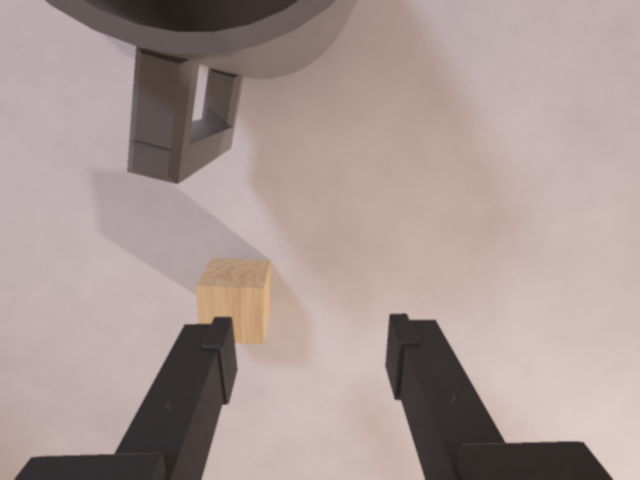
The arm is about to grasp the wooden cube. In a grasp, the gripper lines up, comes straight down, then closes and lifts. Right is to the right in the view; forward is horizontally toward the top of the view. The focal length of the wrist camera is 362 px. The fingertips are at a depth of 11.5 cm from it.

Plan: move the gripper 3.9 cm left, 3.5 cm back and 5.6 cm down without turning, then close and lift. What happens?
It's held firmly, and lifts cleanly.
